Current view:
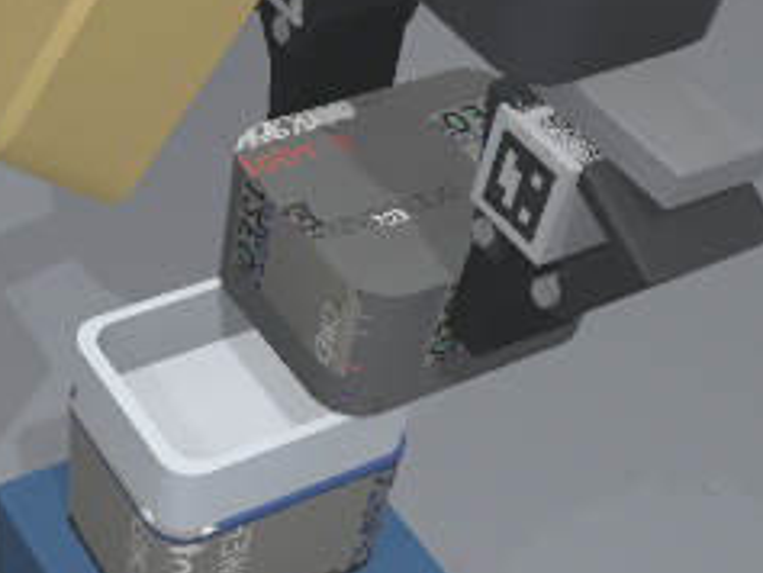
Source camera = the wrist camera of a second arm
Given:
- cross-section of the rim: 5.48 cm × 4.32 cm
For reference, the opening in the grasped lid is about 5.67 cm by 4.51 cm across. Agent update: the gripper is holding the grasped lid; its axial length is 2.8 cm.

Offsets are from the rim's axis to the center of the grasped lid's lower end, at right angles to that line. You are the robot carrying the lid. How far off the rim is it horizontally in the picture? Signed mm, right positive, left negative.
+26 mm
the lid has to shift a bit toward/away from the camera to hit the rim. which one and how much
toward, 24 mm
